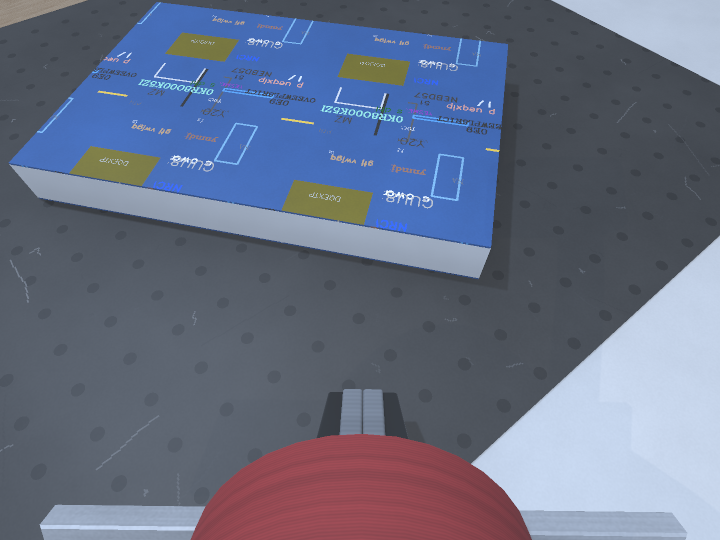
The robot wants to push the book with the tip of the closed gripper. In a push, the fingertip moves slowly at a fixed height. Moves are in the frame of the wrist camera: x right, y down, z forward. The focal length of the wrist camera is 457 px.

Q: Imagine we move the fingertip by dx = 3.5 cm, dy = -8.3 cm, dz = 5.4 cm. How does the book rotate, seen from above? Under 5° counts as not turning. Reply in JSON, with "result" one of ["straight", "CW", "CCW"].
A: {"result": "CCW"}

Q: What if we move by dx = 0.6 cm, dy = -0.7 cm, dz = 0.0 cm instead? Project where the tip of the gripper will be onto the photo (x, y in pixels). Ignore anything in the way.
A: (381, 388)
